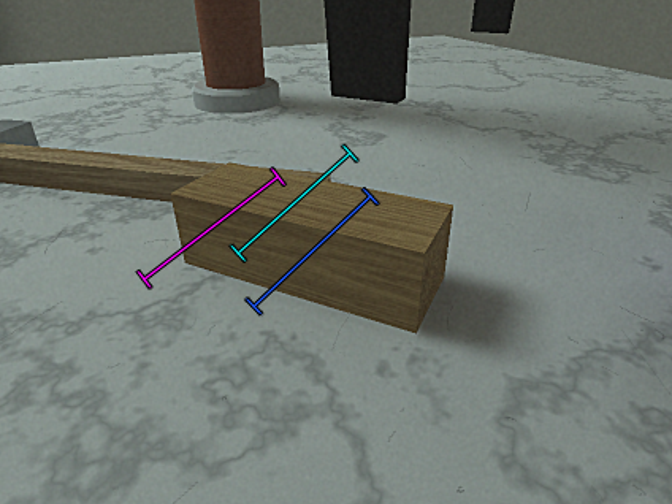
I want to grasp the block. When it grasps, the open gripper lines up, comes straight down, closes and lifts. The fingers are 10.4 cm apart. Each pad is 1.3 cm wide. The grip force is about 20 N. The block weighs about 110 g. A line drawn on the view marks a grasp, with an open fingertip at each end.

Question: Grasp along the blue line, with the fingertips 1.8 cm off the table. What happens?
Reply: It's held firmly, and lifts cleanly.
